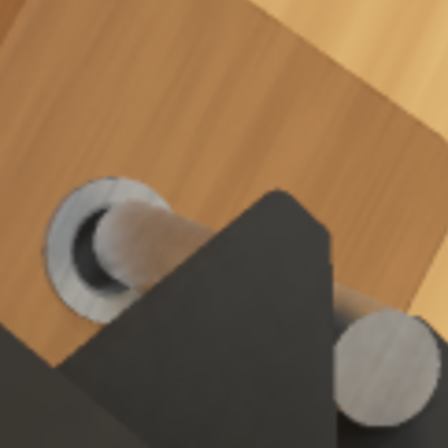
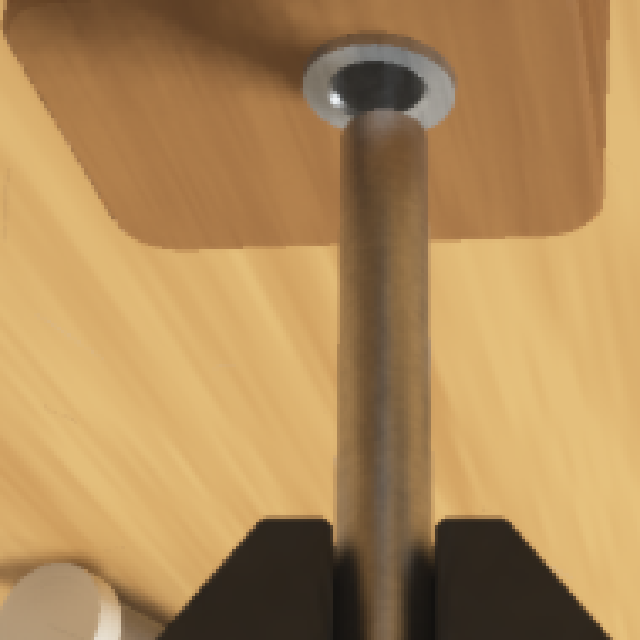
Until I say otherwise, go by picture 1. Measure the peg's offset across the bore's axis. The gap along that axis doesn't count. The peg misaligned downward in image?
No
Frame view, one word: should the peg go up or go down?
down
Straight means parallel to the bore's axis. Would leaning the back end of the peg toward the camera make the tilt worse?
Yes
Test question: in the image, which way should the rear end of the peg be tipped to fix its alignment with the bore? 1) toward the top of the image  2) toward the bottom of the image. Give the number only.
1
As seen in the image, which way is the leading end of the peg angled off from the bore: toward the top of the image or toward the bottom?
top
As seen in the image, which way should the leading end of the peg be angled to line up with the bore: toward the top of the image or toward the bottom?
bottom
